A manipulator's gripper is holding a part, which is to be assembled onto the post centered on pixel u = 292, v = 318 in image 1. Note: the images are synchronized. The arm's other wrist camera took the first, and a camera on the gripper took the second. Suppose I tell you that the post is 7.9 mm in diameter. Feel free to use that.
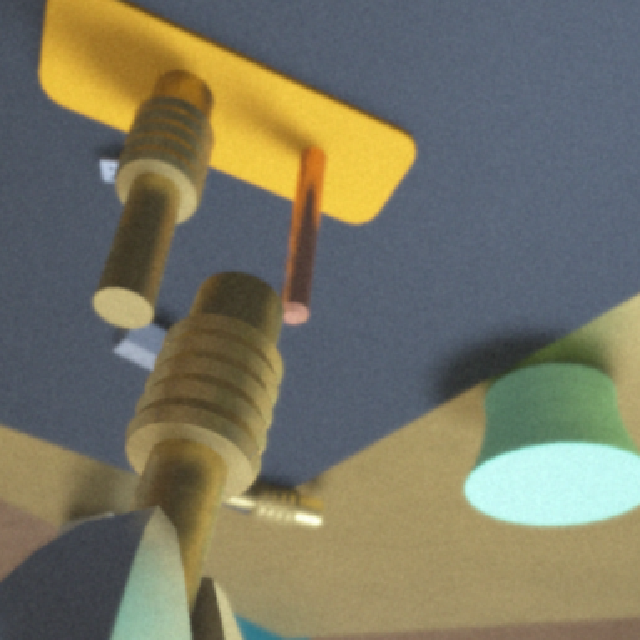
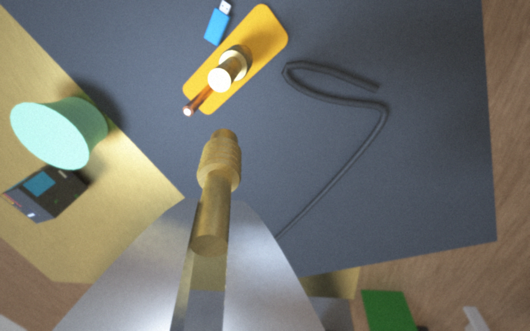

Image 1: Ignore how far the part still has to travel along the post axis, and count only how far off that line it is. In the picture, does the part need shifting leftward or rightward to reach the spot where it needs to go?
It needs shifting rightward.

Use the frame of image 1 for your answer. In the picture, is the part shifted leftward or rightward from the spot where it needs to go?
It's shifted leftward.

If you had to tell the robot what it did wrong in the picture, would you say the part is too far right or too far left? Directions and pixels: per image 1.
I'd say it's too far left.

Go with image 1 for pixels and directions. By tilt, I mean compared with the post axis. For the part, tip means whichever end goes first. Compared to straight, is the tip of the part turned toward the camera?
No

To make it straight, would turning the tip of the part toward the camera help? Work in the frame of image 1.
Yes

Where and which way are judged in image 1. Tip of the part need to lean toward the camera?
Yes

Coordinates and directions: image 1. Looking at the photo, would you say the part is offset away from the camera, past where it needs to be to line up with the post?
No

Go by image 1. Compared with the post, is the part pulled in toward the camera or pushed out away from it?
Pulled in

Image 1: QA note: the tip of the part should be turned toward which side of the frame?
Left

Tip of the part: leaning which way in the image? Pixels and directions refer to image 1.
Right
